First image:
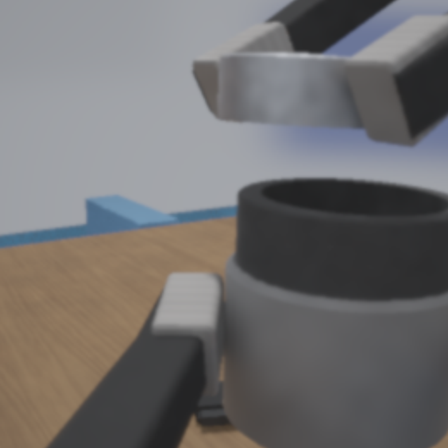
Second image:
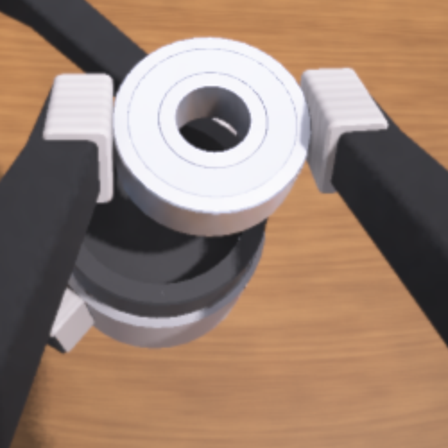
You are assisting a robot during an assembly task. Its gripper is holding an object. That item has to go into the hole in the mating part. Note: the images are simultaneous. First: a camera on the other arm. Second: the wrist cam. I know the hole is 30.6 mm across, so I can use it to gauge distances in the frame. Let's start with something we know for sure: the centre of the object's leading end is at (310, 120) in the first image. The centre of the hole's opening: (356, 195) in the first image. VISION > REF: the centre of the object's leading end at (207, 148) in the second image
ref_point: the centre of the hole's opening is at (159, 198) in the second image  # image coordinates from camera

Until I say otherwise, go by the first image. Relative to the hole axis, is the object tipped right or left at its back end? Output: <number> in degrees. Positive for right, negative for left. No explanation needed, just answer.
0.0
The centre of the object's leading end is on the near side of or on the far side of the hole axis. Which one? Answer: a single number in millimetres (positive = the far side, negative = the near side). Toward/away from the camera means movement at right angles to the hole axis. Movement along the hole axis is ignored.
2.6
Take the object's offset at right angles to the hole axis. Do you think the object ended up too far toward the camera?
No
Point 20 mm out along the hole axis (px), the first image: (364, 69)
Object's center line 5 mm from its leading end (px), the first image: (312, 89)
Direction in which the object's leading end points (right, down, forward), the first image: [-0.05, 0.97, 0.22]
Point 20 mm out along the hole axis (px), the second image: (163, 147)
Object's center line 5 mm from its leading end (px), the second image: (210, 133)
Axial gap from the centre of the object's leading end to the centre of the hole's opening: 11.3 mm
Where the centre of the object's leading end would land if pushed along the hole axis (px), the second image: (201, 176)
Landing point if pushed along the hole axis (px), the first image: (306, 189)
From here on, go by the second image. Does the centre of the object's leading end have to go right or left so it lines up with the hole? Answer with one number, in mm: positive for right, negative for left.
-6.6
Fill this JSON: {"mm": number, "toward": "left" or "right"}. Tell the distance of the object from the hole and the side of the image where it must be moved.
{"mm": 6.6, "toward": "left"}
